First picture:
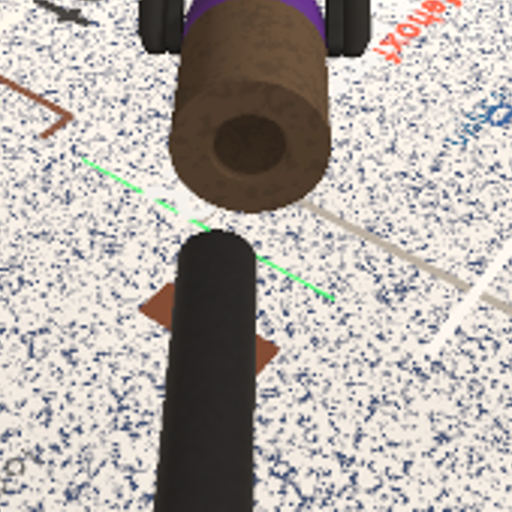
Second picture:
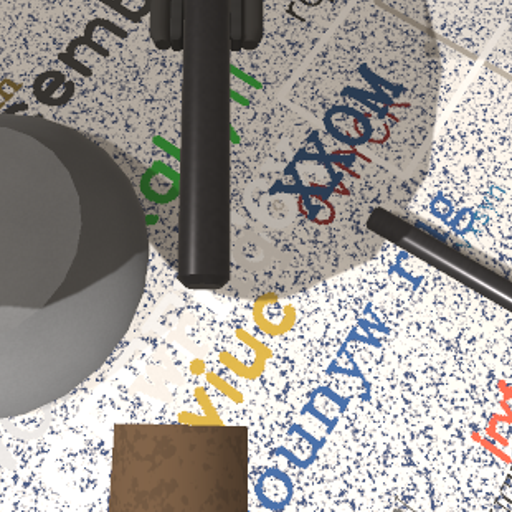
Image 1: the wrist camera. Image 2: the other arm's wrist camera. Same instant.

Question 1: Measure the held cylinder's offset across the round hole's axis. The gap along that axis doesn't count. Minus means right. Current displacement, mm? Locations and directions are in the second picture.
-2 mm

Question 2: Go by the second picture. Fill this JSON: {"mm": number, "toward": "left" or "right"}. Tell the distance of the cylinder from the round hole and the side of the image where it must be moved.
{"mm": 2, "toward": "left"}

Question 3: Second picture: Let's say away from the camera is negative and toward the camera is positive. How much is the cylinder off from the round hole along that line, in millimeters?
+2 mm

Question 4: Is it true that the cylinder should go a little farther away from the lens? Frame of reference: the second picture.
Yes
